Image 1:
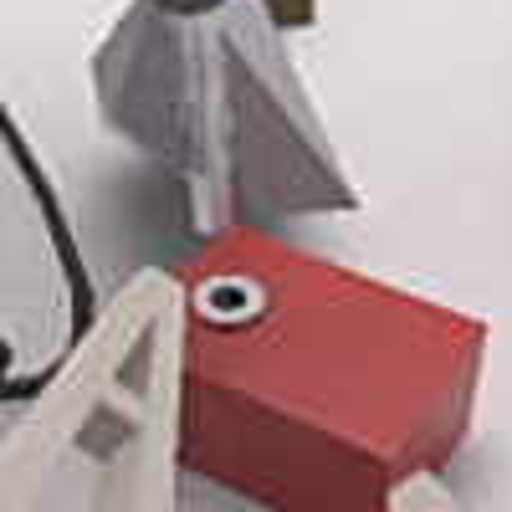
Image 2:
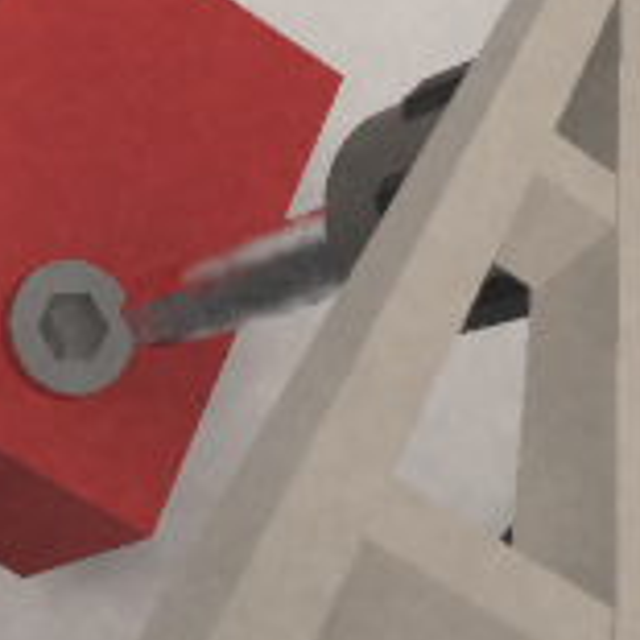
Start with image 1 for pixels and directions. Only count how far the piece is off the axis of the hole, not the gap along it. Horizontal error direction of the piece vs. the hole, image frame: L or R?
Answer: L
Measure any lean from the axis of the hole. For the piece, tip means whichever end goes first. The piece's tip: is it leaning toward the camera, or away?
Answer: toward
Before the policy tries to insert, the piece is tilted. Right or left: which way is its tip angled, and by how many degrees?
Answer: Right, 4 degrees
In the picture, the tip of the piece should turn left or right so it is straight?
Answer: left
